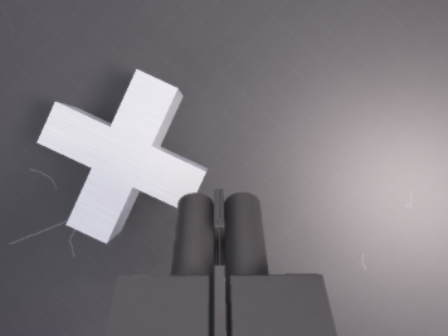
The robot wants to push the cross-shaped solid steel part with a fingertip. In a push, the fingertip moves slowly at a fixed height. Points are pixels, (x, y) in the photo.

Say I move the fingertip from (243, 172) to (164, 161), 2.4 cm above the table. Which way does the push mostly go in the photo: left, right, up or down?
left

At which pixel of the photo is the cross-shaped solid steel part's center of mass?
(128, 156)

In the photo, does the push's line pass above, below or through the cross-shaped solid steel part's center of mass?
Through it

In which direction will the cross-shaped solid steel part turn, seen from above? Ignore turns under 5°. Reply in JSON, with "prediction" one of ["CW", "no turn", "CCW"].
{"prediction": "no turn"}
